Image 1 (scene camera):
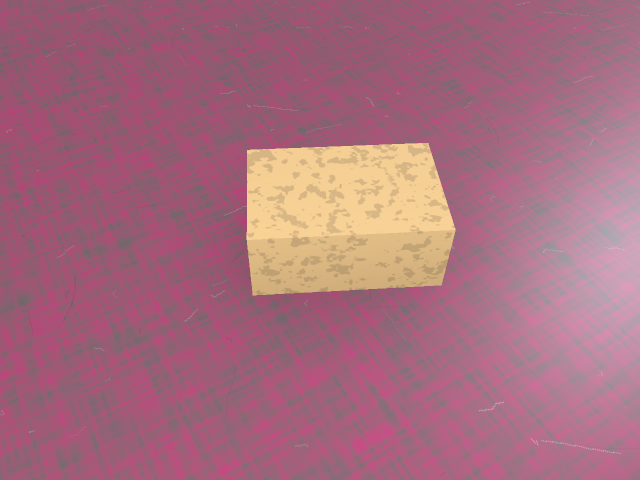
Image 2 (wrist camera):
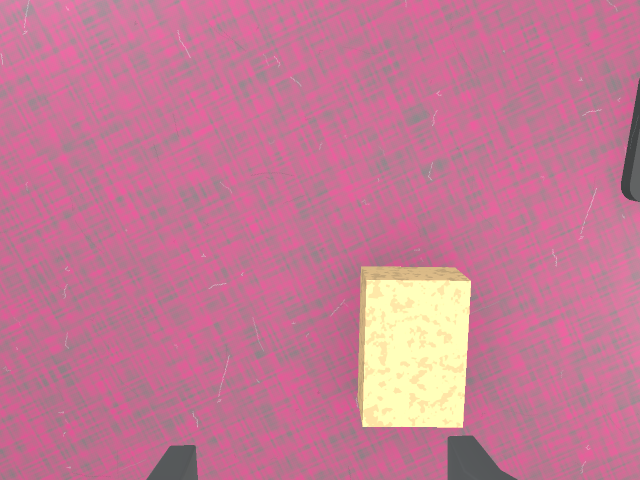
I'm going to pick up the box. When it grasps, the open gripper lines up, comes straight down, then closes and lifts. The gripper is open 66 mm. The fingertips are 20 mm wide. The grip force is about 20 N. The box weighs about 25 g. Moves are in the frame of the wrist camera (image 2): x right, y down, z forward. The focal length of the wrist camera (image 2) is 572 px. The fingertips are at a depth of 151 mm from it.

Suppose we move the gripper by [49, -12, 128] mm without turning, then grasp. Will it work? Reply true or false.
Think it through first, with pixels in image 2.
Open fingertips: [353, 346] and [488, 341]
Their height above the table: 12 mm
Way in: clear.
The fingers overlap it by 18 mm from their tips.
Width at the pads: 46 mm
Once gripped, the pads press on it head-on.
Weight: about 25 g
Center of mass: [410, 344], 1 mm horizontally from the middle of where it's gripped
The pads can hold that.
Answer: true

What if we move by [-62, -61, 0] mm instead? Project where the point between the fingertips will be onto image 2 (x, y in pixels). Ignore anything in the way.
[87, 244]

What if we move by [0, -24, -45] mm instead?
[324, 446]

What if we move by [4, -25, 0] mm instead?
[337, 379]
